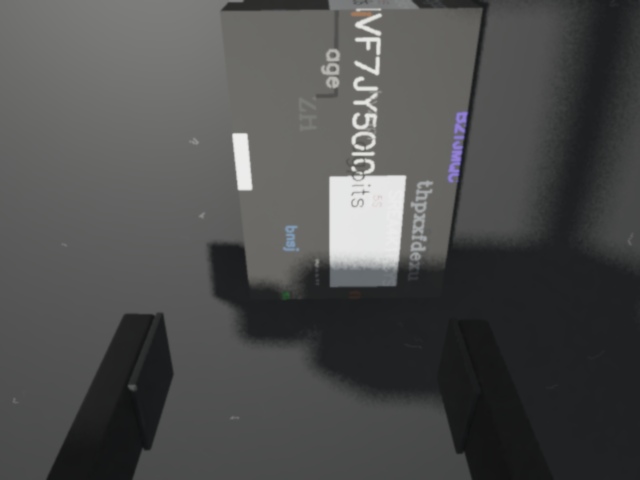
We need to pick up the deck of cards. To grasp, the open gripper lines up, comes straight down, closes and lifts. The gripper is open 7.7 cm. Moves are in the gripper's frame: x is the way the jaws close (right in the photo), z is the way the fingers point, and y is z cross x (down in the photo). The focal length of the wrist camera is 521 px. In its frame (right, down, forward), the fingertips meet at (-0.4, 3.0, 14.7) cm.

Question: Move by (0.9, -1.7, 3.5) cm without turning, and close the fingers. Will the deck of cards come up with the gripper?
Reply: Yes.

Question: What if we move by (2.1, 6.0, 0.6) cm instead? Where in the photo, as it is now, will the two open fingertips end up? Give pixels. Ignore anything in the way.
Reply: (255, 457) and (471, 460)

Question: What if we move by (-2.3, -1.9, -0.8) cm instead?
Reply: (56, 307) and (367, 312)

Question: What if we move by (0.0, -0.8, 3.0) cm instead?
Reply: (188, 259) and (427, 263)

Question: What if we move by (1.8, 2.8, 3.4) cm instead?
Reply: (249, 334) and (459, 338)

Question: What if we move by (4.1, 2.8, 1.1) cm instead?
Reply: (312, 385) and (545, 388)

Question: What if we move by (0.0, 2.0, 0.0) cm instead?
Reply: (177, 391) and (432, 395)

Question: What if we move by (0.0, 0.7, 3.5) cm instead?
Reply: (195, 285) and (418, 289)
